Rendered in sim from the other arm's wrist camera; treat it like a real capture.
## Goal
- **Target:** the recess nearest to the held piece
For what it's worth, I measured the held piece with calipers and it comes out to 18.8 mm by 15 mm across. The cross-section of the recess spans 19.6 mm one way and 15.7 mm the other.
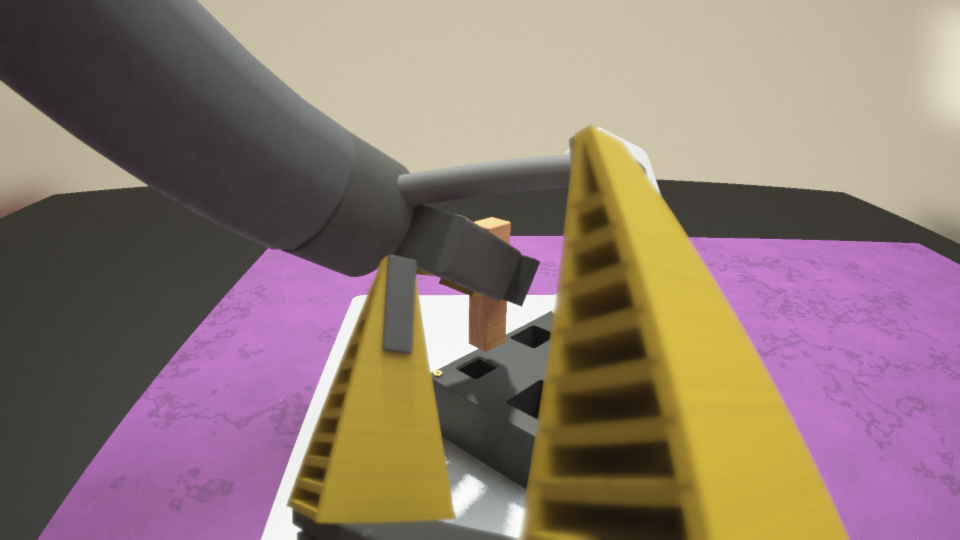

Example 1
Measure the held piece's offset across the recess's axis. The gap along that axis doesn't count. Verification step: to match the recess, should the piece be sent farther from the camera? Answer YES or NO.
NO
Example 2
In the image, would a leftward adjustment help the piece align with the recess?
Yes
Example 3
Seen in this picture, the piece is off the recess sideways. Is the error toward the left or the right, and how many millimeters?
Toward the right, 5 mm
